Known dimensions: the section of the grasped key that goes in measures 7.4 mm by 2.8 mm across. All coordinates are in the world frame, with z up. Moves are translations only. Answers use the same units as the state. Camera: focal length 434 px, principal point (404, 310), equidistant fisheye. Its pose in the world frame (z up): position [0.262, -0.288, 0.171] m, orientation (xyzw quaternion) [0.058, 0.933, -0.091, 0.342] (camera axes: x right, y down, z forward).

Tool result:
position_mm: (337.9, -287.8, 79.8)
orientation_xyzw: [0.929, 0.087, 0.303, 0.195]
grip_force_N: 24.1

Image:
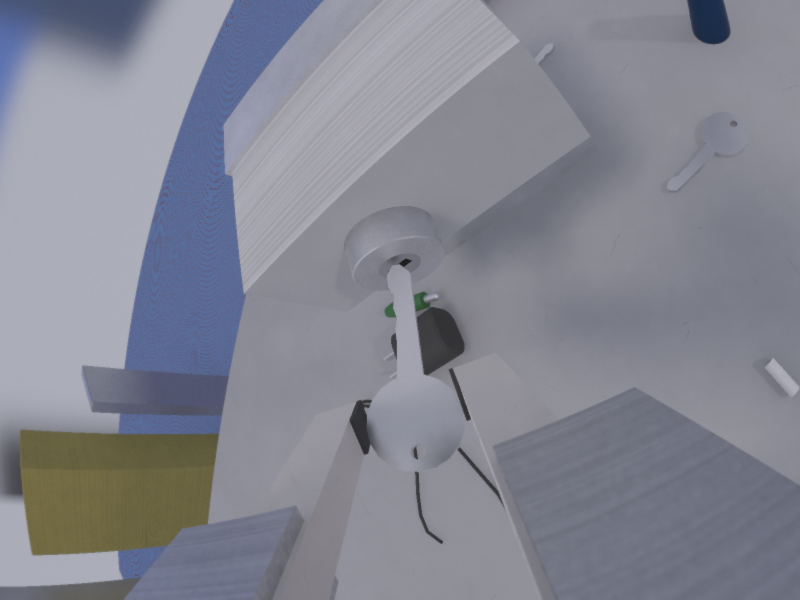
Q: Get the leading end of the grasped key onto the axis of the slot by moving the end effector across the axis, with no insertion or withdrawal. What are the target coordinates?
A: (338.6, -287.6, 76.9)
